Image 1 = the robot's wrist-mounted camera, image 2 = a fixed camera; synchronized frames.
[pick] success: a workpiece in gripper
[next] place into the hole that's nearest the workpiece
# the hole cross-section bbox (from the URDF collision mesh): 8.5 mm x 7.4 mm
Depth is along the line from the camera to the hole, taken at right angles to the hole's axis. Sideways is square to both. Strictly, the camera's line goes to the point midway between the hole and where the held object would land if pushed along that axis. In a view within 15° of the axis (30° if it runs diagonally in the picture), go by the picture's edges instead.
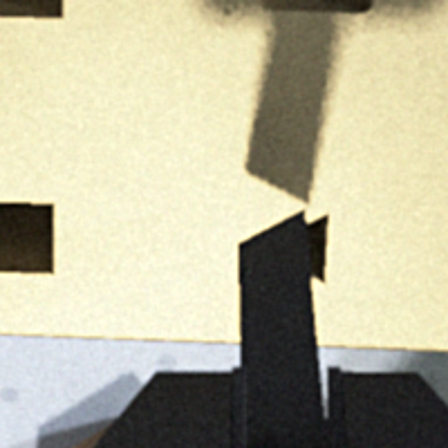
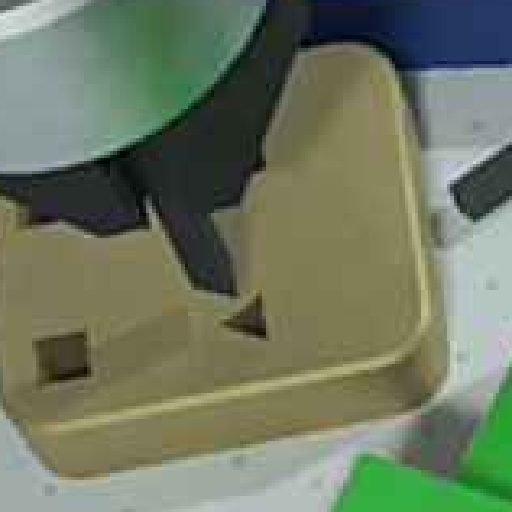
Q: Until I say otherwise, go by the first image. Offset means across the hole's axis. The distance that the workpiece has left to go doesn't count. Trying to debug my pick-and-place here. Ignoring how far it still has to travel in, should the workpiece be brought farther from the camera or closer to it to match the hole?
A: Farther
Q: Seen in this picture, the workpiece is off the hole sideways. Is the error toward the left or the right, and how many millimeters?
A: Toward the left, 2.1 mm
